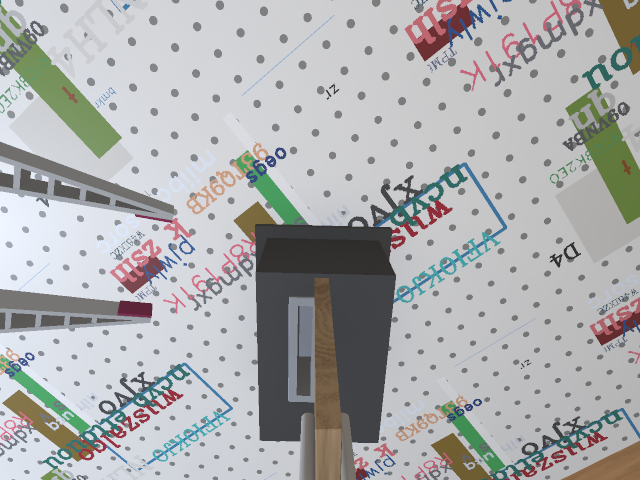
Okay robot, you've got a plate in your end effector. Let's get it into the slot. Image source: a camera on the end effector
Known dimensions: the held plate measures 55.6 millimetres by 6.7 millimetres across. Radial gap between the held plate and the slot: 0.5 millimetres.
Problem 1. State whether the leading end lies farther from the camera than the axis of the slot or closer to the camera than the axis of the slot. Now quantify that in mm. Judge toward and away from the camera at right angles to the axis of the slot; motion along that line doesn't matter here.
closer, 21 mm

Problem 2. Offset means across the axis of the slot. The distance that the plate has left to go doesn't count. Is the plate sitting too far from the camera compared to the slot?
No

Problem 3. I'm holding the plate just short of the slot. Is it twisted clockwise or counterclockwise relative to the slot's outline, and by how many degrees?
Counterclockwise, 2 degrees.

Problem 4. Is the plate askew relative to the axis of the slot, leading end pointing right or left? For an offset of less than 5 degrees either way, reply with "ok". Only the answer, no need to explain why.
ok
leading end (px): (321, 329)
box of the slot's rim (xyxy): [296, 305, 313, 395]
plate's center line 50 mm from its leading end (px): (323, 401)
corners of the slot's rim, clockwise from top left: (298, 305), (313, 306), (310, 395), (296, 395)
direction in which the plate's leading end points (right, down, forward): [0.00, -0.33, 0.94]
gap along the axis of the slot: 11 mm
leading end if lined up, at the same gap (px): (304, 365)
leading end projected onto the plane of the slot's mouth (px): (320, 318)
